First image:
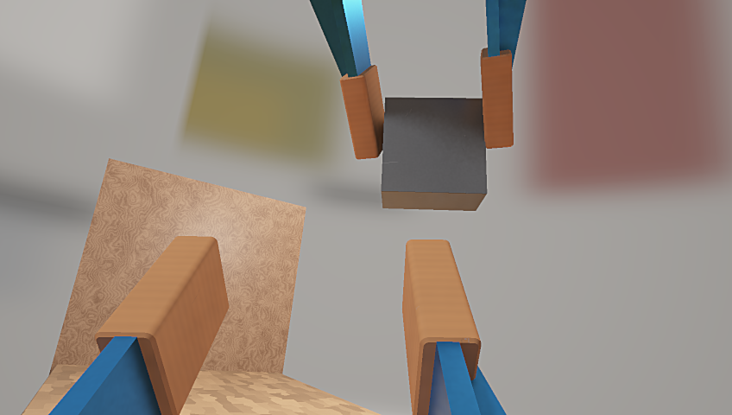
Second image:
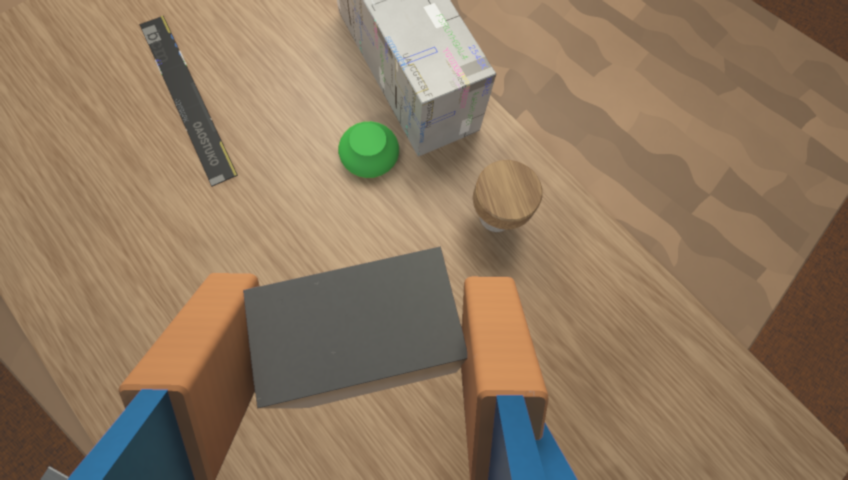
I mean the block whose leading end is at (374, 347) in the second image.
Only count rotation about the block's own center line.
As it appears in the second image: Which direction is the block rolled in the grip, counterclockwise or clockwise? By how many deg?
counterclockwise, 14 degrees

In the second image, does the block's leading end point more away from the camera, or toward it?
away

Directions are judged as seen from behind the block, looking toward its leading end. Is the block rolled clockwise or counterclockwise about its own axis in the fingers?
counterclockwise
